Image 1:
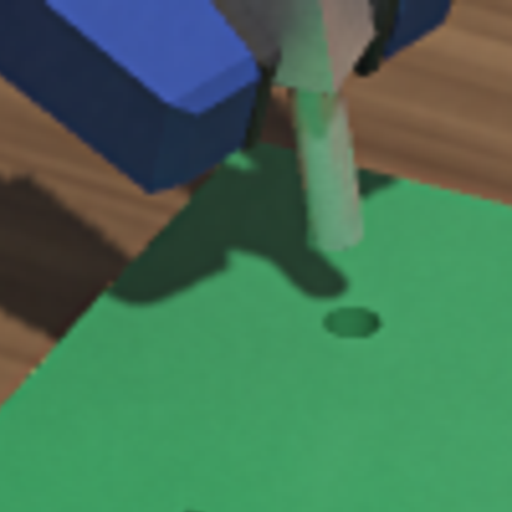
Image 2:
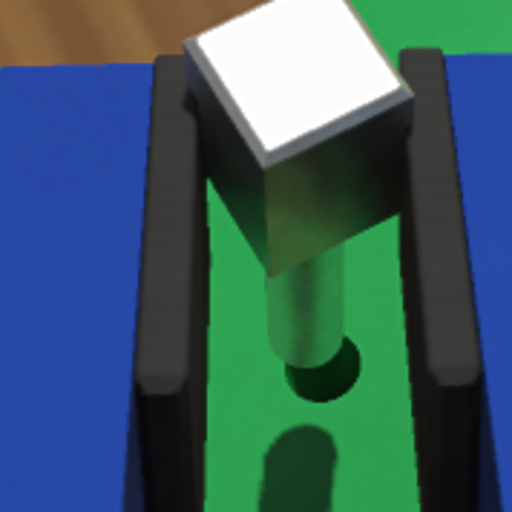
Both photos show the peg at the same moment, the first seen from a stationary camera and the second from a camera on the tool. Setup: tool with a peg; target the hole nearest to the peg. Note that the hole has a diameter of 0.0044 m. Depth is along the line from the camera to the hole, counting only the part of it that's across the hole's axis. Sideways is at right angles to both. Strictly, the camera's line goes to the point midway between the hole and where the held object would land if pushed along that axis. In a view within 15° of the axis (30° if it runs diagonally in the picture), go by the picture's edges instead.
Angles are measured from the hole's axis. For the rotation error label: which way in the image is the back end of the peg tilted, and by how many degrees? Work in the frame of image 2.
Right, 11°
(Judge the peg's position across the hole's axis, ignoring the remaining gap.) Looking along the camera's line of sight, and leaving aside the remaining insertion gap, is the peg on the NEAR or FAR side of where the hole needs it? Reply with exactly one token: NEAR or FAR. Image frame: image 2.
NEAR
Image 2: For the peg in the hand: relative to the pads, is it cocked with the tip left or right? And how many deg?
0°
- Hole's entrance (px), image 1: [352, 322]
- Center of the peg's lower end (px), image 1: [338, 235]
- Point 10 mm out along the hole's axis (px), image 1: [355, 207]
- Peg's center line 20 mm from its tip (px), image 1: [302, 14]
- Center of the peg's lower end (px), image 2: [305, 335]
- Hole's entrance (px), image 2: [322, 366]
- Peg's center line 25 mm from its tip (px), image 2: [298, 89]
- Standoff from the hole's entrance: 7.1 mm
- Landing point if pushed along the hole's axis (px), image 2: [332, 387]
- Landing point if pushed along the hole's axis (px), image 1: [336, 316]
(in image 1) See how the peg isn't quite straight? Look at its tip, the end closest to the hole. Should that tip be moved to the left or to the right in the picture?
Left
